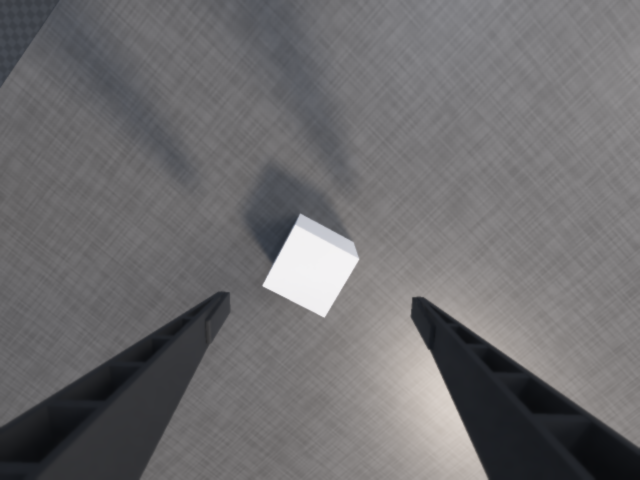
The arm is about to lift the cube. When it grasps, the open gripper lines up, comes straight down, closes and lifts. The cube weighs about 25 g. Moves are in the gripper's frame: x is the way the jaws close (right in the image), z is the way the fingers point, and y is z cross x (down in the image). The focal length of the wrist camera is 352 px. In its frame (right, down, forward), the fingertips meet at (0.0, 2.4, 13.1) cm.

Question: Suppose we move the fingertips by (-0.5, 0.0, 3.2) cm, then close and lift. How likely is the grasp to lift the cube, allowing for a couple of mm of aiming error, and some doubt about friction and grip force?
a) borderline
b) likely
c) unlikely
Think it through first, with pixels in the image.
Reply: Open fingertips: (238, 273) and (384, 277)
Their height above the table: 1.8 cm
Way in: clear.
The fingers overlap it by 1.2 cm from their tips.
Width at the pads: 3.5 cm
Once gripped, the pads press on it about 15° from head-on.
Weight: about 25 g
Center of mass: (311, 262), 0.7 cm horizontally from the middle of where it's gripped
The pads can hold that.
Answer: b
